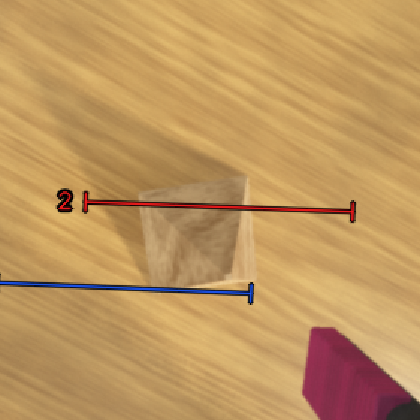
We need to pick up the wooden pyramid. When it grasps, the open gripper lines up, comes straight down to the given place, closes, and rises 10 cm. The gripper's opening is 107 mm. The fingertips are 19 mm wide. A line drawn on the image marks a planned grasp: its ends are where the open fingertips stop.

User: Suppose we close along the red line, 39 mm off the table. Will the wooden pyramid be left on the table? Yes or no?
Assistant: Yes
